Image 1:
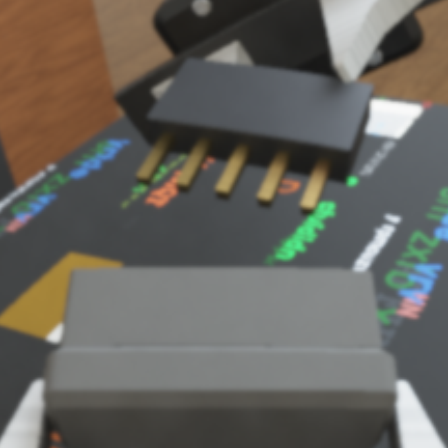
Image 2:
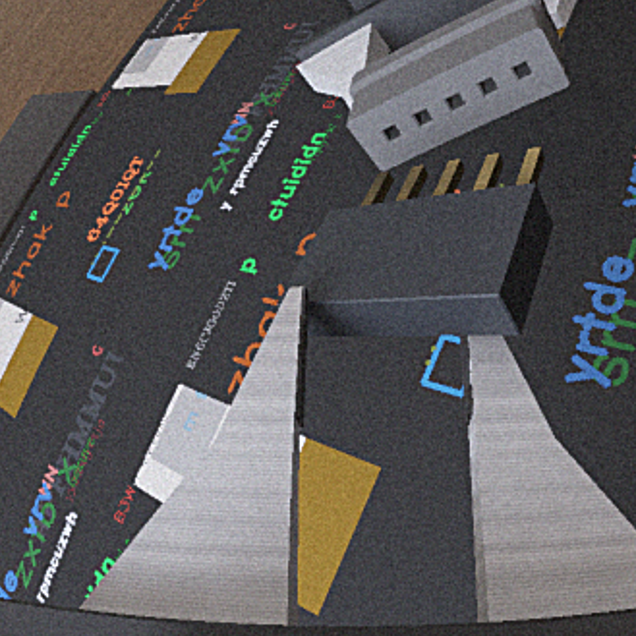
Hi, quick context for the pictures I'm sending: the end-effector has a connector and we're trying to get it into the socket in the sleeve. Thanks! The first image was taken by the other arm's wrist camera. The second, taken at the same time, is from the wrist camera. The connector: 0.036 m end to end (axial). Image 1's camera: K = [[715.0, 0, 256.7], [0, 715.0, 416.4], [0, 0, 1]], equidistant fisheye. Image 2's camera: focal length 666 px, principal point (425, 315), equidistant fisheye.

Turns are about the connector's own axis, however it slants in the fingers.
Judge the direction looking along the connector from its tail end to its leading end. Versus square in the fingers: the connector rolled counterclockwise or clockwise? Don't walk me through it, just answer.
Counterclockwise

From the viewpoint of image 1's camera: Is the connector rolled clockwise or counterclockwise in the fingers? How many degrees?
30° clockwise

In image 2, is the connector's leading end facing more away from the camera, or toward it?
Away
